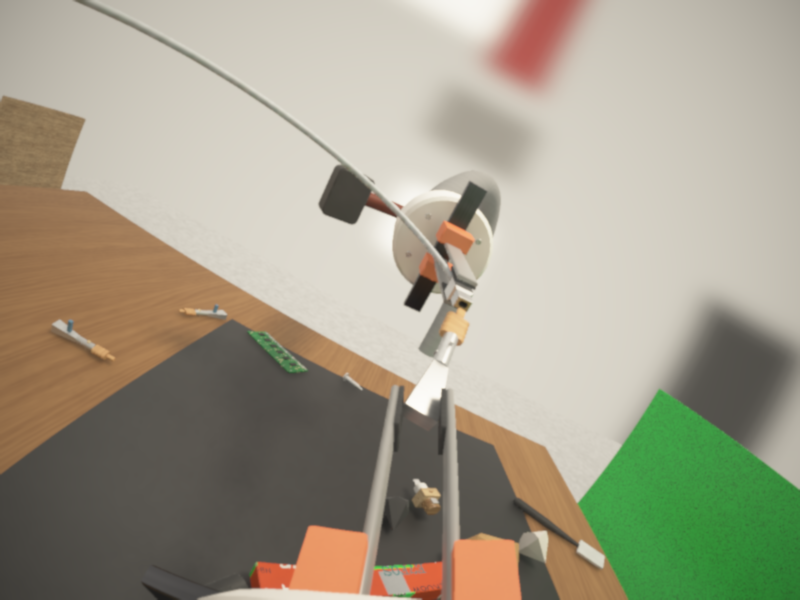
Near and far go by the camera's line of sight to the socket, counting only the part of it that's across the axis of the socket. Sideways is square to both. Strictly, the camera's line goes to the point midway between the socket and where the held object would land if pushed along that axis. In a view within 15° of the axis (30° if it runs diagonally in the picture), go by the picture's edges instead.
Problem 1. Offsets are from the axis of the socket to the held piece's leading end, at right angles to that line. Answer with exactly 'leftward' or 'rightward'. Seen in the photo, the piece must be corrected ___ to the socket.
rightward

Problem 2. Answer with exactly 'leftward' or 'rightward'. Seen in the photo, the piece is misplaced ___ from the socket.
leftward

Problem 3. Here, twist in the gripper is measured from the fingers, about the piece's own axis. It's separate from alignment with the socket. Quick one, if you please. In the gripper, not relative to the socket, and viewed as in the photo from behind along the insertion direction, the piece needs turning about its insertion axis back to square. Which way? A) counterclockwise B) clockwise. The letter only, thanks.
A

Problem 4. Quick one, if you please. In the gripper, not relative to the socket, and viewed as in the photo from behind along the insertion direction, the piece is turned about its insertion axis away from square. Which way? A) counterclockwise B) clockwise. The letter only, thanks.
B

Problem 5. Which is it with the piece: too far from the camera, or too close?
Too close to the camera, 1 mm.

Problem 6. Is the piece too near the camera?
Yes

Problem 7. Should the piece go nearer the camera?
No

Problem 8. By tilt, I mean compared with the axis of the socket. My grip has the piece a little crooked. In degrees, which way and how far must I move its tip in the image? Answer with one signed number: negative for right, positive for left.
22°
